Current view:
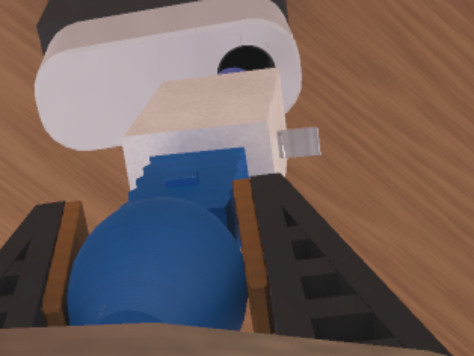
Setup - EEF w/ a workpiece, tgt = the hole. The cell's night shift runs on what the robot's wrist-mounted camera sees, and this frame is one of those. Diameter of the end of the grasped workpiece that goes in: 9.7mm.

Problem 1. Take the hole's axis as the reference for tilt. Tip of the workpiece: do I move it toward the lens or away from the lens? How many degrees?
Toward the lens, 9°
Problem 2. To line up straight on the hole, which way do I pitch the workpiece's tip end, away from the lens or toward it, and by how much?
Toward the lens, 9°
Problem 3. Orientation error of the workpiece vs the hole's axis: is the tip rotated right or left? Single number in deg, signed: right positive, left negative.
7
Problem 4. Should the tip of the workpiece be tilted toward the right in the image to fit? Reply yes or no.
no
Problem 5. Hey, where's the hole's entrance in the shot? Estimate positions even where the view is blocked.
[246, 72]
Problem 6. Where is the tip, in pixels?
[234, 90]
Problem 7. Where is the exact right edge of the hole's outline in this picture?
[272, 67]
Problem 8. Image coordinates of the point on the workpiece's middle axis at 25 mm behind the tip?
[221, 125]
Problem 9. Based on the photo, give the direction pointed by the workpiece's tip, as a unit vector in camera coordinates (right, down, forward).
[0.22, -0.30, 0.93]
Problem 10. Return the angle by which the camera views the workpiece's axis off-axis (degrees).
15
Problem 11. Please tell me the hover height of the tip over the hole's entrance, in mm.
8.7
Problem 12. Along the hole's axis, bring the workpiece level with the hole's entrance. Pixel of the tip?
[231, 75]
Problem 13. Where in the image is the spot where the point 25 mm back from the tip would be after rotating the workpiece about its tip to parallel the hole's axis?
[244, 141]
